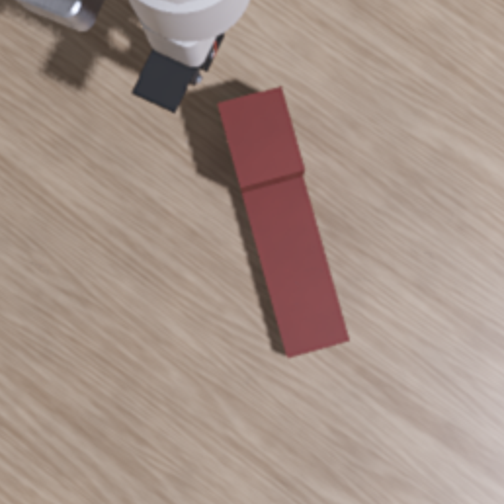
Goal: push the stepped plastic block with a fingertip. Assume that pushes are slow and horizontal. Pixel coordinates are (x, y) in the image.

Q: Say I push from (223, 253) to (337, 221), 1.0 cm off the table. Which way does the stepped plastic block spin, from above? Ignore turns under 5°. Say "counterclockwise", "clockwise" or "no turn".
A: counterclockwise
